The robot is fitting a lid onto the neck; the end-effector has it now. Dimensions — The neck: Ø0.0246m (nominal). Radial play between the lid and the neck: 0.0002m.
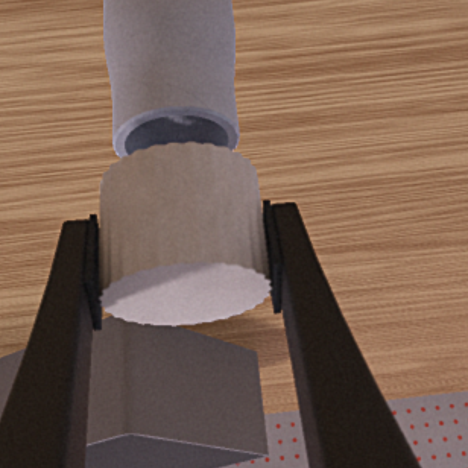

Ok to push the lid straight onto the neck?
Yes. It's lined up and straight, so slide it straight on.
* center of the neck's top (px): (176, 143)
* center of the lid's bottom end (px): (179, 183)
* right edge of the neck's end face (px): (237, 139)
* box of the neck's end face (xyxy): [115, 109, 237, 173]
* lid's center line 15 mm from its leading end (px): (184, 258)
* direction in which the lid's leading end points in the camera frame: [-0.09, -0.81, 0.57]
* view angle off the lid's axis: 62 degrees
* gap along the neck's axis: 8.5 mm
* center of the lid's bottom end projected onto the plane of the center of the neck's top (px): (177, 144)
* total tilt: 0 degrees
